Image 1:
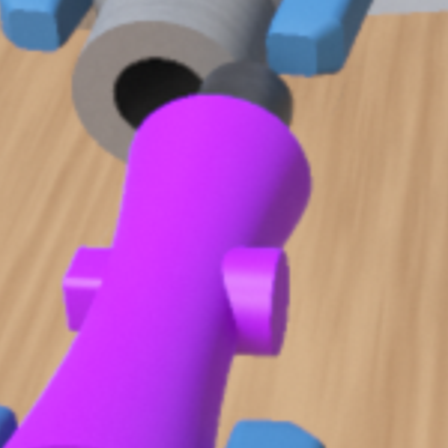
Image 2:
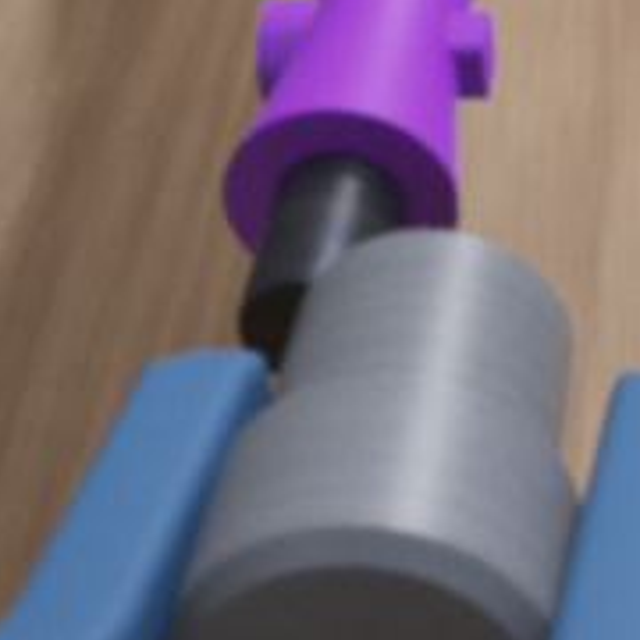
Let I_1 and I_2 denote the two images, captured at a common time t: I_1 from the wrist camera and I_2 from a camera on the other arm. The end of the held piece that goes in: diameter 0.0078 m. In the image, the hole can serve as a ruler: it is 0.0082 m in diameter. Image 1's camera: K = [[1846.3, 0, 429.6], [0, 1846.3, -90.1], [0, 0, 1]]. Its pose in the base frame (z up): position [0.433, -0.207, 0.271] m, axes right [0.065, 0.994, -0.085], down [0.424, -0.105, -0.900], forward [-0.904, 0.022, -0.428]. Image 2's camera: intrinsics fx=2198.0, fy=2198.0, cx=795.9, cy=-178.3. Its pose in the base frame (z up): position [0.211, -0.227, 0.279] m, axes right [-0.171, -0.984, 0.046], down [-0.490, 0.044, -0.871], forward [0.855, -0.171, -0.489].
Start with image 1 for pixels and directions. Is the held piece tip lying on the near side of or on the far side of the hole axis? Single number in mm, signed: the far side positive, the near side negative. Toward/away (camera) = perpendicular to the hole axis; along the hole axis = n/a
-2.9
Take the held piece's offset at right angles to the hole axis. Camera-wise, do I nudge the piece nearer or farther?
farther
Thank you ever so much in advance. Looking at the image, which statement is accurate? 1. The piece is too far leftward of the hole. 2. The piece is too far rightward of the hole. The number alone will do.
2
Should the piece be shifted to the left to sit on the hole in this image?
Yes
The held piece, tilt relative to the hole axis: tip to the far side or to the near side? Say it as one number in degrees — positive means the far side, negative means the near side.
+3.2
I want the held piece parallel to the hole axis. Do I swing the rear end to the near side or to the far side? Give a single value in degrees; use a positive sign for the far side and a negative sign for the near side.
+3.2
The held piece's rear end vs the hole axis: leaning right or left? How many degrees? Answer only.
left, 1.3°
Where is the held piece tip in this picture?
(247, 100)
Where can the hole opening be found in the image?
(162, 99)
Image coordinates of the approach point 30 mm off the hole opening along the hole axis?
(61, 354)
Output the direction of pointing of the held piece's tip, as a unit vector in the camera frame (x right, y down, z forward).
[0.10, -0.42, 0.90]
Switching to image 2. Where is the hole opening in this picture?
(435, 341)
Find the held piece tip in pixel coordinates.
(306, 333)
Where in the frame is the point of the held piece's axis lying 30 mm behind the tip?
(390, 16)
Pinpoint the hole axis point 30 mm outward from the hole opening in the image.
(498, 45)
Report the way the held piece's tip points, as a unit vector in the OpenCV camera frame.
[0.01, 0.50, -0.87]
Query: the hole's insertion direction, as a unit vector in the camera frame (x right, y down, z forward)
[0.01, 0.45, -0.89]
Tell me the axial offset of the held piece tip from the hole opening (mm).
0.4 mm
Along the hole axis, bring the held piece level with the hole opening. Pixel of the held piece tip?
(304, 338)
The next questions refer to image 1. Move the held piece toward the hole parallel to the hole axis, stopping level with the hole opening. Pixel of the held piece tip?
(248, 97)
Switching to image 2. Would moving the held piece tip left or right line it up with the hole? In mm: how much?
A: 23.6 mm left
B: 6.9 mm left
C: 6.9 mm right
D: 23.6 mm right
C
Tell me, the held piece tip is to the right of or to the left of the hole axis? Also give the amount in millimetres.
left, 6.9 mm
